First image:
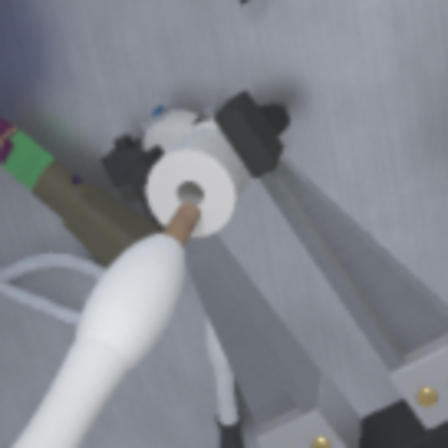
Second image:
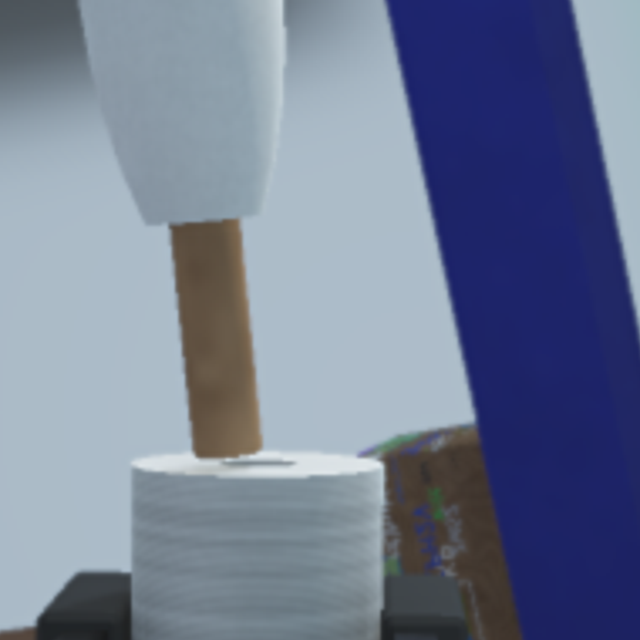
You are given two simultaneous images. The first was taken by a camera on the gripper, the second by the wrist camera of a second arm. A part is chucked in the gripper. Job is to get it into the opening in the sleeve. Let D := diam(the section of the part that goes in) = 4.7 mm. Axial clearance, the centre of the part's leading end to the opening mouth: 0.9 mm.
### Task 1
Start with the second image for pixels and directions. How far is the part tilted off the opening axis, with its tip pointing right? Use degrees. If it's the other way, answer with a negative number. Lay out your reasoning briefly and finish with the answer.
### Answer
Tip at (228, 453)
20 mm back along its center line: (197, 154)
If it were straight, that would be at (230, 154)
The difference has a component of 32.2 px left
At about 15.22 px/mm, that's 32.2 / 15.22 = 2.1 mm
Its tail end leans asin(2.1 / 20) = 6° that way, so its tip points right
=> 6
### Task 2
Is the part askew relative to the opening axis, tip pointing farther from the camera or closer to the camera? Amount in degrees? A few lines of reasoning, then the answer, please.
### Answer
If it were straight, the part would be seen about 85° from end-on
It's seen about 81° from end-on
Its tail end leans 85 - 81 = 4° closer to the camera, so its tip points farther from the camera
=> farther, 4 deg
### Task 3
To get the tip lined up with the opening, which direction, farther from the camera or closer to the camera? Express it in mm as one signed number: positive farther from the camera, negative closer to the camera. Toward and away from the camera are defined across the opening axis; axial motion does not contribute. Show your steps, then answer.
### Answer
The second image: tip at (228, 453), opening at (258, 463)
The first image: tip at (189, 212), opening at (190, 194)
Let g be the gap along the axis, d the offset away from the second image's camera, and s the offset to the right in the second image
s ≈ -2.0 mm
In the second image it looks 0.7 mm out along the axis: 1.0 g + 0.1 d = 0.7
In the first image it looks 2.0 mm across the axis (right is positive): -0.96 d + 0.28 s = 2.0
Solving: g = 1.0 mm, d = -2.7 mm
=> 2.7
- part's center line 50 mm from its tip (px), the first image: (91, 372)
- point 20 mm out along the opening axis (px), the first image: (160, 234)
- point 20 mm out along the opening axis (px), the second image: (260, 171)
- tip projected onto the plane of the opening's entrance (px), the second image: (228, 467)
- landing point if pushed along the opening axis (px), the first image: (191, 210)
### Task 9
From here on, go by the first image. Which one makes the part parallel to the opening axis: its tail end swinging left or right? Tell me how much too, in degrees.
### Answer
right, 3 deg
